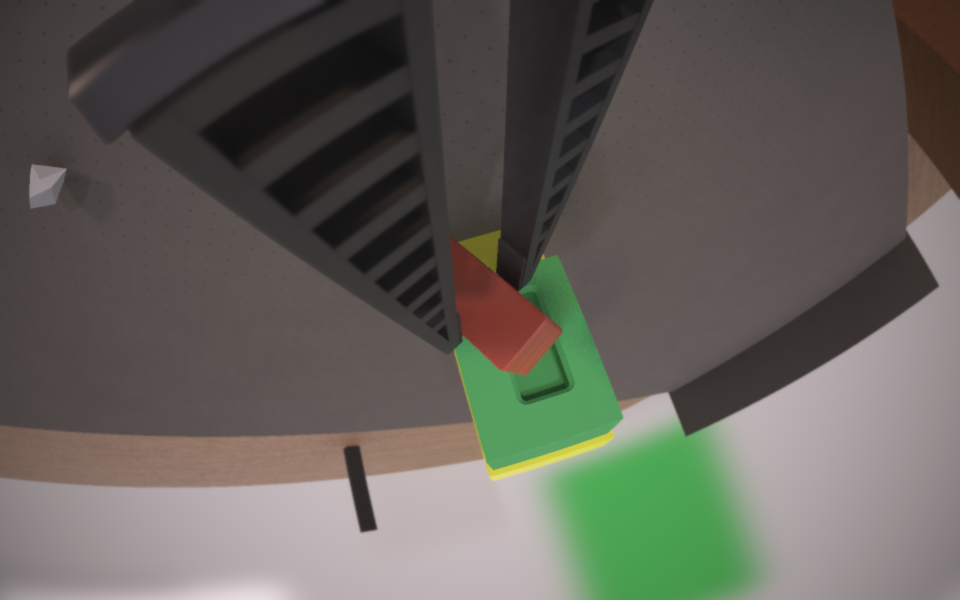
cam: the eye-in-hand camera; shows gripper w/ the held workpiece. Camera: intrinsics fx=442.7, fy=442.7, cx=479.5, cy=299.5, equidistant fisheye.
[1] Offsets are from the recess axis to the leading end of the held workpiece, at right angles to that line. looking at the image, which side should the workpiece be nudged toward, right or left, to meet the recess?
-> right
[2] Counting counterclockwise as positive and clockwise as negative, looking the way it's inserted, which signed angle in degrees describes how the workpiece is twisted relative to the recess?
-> 28°
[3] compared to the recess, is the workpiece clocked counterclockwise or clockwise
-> counterclockwise
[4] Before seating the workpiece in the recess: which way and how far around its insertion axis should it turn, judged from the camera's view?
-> clockwise 28°
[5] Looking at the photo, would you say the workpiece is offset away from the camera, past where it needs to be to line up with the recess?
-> No
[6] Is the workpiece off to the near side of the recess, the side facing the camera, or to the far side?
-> near
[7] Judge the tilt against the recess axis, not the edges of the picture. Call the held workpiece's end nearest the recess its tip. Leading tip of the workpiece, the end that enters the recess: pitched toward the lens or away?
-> Away
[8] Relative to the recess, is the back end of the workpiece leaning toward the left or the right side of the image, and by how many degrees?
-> Toward the left side, 16 degrees
